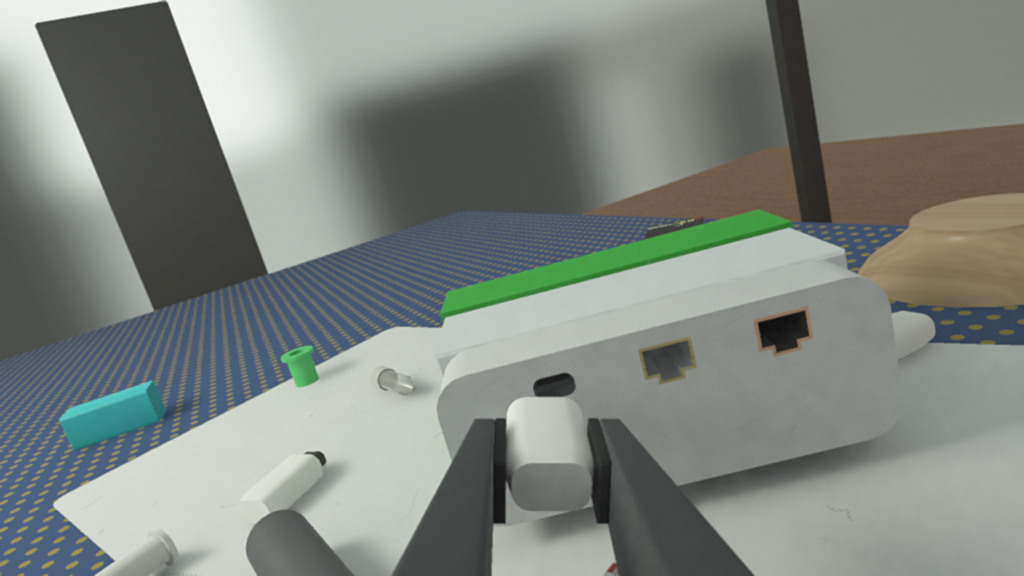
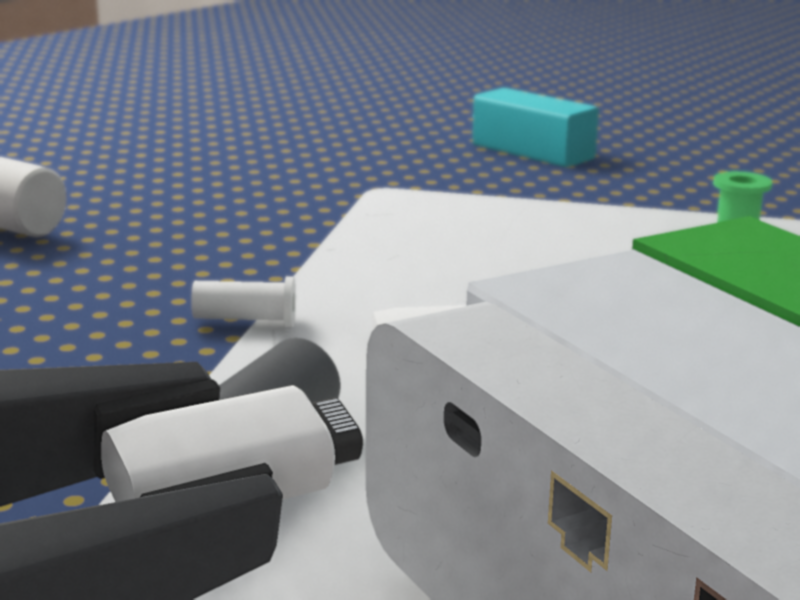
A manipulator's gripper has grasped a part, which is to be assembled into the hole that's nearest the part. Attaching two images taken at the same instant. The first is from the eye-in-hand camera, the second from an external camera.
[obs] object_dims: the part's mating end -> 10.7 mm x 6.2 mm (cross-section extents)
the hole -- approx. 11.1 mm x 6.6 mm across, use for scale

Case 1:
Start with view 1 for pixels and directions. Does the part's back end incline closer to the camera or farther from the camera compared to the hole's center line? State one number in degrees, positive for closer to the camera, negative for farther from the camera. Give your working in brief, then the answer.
If it were straight, the part would be seen about 25° from end-on
It's seen about 23° from end-on
Its back end leans 25 - 23 = 2° closer to the camera, so its tip points farther from the camera
Answer: 2
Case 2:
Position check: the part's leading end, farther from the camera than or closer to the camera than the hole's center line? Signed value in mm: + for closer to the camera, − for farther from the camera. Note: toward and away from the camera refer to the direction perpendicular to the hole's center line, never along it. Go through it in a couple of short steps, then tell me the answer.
View 1: tip at (542, 408), hole at (554, 387)
View 2: tip at (347, 428), hole at (462, 429)
Let g be the gap along the axis, d the offset away from view 1's camera, and s the offset to the right in view 1
s ≈ -3.6 mm
In view 1 it looks 4.5 mm out along the axis: 0.39 g + 0.92 d + 0.02 s = 4.5
In view 2 it looks 16.7 mm out along the axis: 0.88 g + 0.3 d - 0.38 s = 16.7
Solving: g = 18.4 mm, d = -2.8 mm
Answer: 2.8
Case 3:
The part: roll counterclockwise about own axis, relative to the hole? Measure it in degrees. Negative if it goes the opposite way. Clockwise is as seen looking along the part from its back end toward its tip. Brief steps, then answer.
Across its tip, its midline runs from (520, 408) to (565, 408)
Matched to the hole, that would run from (520, 414) to (565, 403)
So it's rolled about 15° clockwise
Answer: -15
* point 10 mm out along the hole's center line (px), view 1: (557, 402)
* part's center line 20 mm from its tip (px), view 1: (547, 447)
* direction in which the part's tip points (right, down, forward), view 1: [0.01, -0.22, 0.97]
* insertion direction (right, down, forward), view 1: [0.00, -0.25, 0.97]
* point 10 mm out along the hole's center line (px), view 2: (406, 443)
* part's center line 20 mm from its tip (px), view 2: (223, 455)
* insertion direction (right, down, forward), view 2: [0.87, -0.18, 0.46]
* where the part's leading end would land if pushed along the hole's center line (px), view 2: (451, 402)
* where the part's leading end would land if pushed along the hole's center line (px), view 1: (539, 378)
